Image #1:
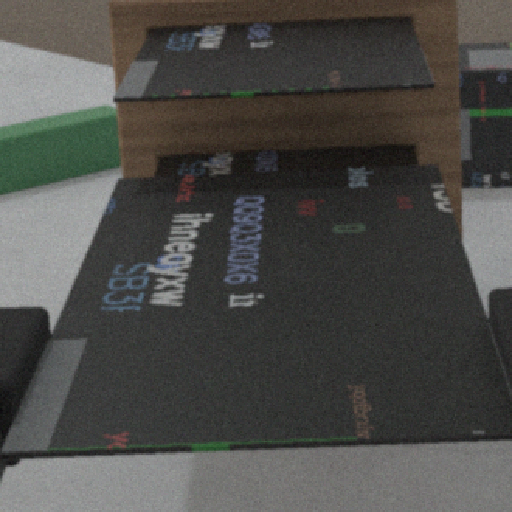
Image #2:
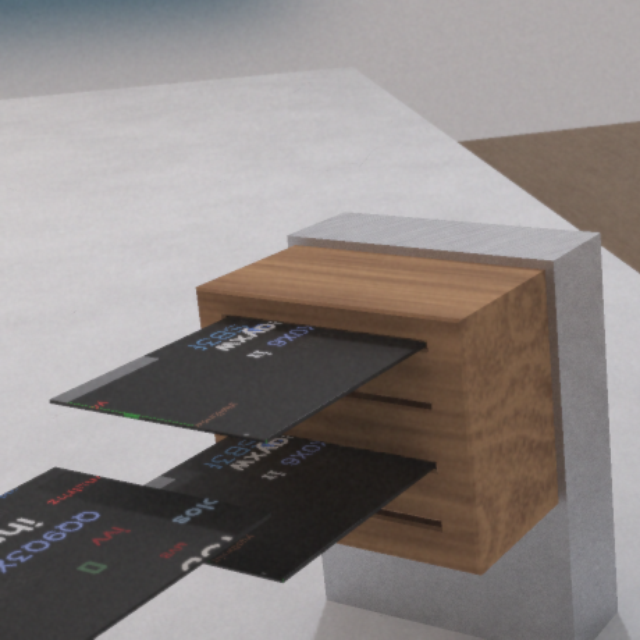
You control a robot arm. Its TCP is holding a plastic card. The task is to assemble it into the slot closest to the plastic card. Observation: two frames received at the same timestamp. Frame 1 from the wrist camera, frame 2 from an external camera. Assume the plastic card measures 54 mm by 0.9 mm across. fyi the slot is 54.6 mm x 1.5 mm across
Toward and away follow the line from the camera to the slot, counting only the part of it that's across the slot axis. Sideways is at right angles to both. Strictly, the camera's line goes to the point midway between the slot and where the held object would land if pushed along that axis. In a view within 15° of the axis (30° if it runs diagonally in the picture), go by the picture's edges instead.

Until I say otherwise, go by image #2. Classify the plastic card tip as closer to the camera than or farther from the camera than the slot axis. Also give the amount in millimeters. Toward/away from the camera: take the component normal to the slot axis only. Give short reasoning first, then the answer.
Image #2: tip at [158, 490], slot at [326, 391]
Image #1: tip at [277, 173], slot at [283, 92]
Let g be the gap along the axis, d the offset away from image #2's camera, and s the offset downward in image #2
s ≈ 0.0 mm
In image #2 it looks 36.0 mm out along the axis: 0.69 g + 0.73 d = 36.0
In image #1 it looks 0.0 mm across the axis (right is positive): -0.78 d + 0.62 s = 0.0
Solving: g = 52.2 mm, d = 0.0 mm
Final answer: 0.0 mm

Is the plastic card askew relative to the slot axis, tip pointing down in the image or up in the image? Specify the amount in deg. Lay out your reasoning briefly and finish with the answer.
Tip at [158, 490]
30 mm back along its center line: [33, 564]
If it were straight, that would be at [33, 564]
The difference has a component of 0.5 px down in the image
At about 5.88 px/mm, that's 0.5 / 5.88 = 0.1 mm
Its back end leans asin(0.1 / 30) = 0° that way
Final answer: 0 degrees
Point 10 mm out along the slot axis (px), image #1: [282, 105]
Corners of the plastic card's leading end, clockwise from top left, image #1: [126, 177], [429, 164], [429, 169], [126, 182]
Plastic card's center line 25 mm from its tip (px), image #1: [274, 228]
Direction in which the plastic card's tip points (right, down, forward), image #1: [0.02, -0.21, 0.98]
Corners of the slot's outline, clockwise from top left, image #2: [233, 373], [426, 403], [426, 410], [234, 379]
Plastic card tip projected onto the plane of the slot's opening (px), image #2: [326, 391]
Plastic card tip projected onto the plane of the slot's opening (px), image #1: [283, 92]
